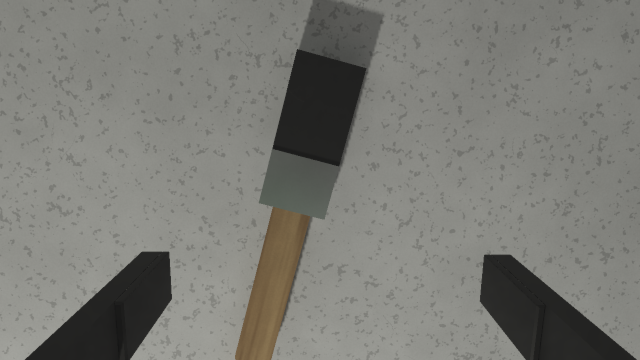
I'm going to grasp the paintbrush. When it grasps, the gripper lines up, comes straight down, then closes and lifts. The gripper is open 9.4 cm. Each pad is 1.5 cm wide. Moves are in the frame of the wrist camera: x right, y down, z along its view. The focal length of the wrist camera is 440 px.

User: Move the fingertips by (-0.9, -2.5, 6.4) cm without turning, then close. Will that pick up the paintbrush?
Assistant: No

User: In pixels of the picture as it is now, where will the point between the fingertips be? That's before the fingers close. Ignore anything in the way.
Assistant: (304, 190)

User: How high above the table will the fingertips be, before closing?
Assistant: 1.7 cm
